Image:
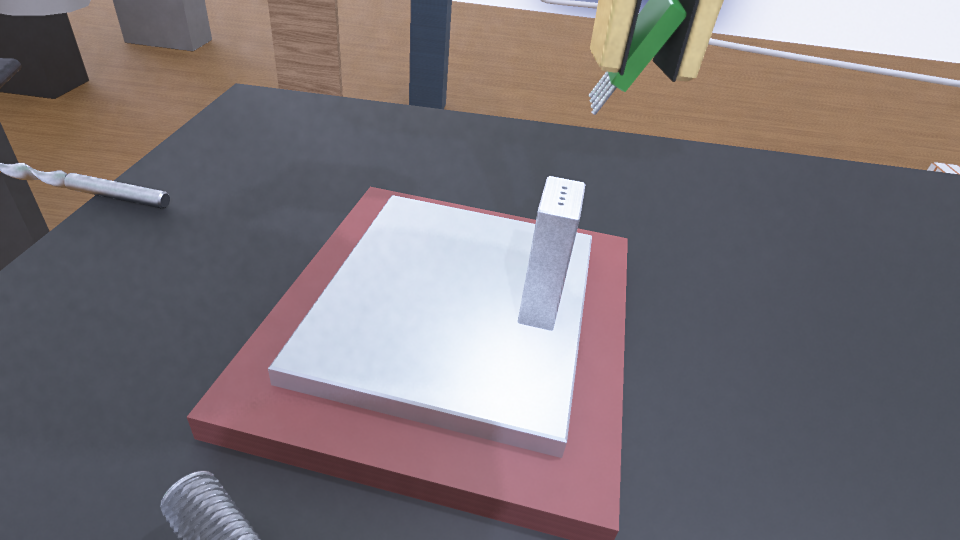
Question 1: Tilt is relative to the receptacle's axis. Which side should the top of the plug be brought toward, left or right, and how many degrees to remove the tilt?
Left, 25°
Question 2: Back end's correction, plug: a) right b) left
b
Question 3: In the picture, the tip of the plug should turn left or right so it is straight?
right
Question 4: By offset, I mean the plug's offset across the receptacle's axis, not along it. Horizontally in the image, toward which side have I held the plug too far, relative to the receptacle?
The right.
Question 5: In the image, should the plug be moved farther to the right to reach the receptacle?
No
